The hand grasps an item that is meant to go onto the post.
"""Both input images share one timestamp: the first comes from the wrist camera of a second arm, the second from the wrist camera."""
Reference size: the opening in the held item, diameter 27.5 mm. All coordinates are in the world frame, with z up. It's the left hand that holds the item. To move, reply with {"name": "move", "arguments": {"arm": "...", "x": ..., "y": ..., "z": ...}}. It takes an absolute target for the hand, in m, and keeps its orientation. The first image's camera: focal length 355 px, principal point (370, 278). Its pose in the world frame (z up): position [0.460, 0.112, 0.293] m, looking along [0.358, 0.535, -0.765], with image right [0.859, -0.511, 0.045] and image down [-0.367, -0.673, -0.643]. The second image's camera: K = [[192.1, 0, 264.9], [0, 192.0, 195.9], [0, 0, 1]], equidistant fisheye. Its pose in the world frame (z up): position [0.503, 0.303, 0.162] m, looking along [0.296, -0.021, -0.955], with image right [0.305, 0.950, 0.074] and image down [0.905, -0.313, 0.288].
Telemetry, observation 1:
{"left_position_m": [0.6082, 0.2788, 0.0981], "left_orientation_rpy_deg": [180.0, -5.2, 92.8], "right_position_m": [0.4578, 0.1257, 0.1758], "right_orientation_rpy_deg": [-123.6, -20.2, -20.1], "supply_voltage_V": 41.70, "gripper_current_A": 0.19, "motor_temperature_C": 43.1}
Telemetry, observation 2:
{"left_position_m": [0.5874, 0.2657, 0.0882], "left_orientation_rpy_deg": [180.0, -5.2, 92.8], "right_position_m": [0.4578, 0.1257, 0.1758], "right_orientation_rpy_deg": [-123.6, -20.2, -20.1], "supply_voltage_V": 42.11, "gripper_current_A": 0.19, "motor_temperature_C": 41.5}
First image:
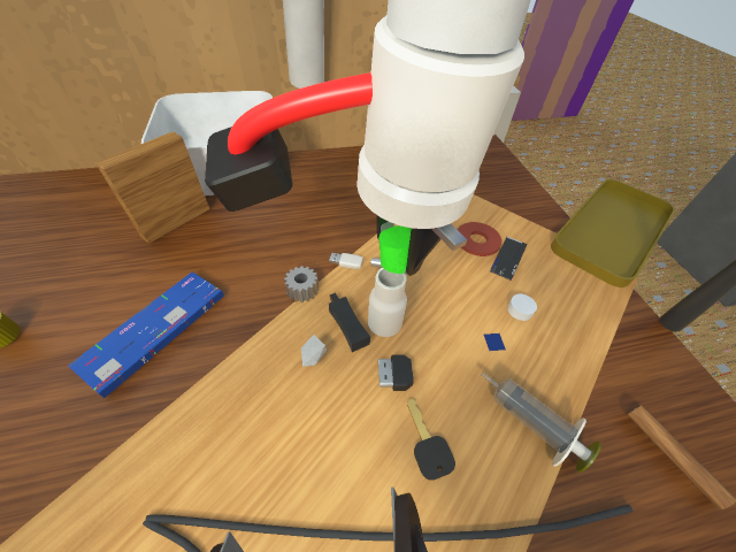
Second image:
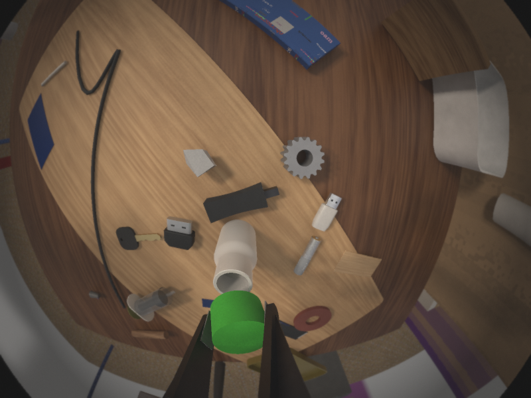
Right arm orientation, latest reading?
[-123.6, -20.2, -20.1]
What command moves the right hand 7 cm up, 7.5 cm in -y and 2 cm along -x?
{"name": "move", "arguments": {"arm": "right", "x": 0.4378, "y": 0.0507, "z": 0.2458}}
